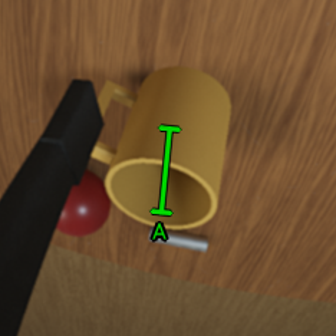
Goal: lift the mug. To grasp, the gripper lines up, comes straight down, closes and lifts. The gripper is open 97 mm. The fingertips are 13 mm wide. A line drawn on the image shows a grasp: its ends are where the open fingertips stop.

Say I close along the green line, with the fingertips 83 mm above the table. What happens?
It's held firmly, and lifts cleanly.
